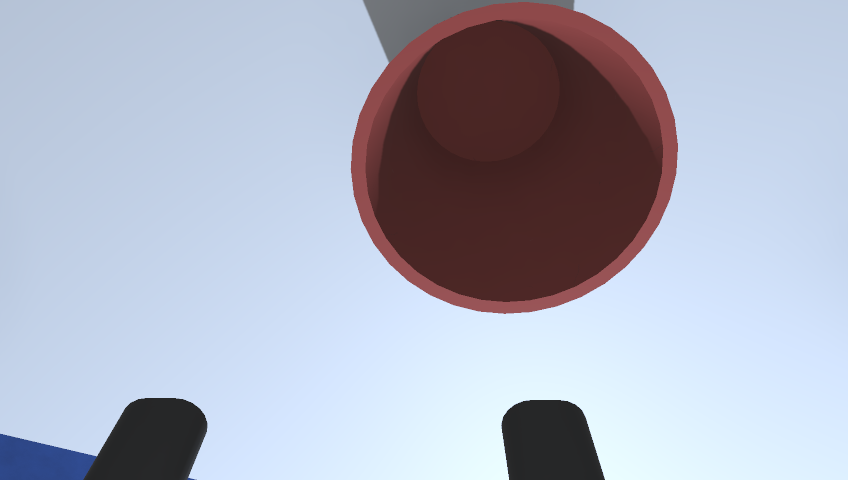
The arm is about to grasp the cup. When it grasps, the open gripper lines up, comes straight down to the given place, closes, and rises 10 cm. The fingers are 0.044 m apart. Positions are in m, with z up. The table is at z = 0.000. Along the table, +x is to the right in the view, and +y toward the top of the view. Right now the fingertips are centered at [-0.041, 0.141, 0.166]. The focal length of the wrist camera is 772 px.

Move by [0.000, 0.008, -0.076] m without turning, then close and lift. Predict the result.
The fingers miss it, and close on air.

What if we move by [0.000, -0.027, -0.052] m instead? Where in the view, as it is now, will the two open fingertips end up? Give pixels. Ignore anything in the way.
[280, 376] and [474, 377]

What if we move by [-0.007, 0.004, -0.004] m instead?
[168, 381] and [456, 383]

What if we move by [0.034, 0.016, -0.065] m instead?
[430, 178] and [631, 179]
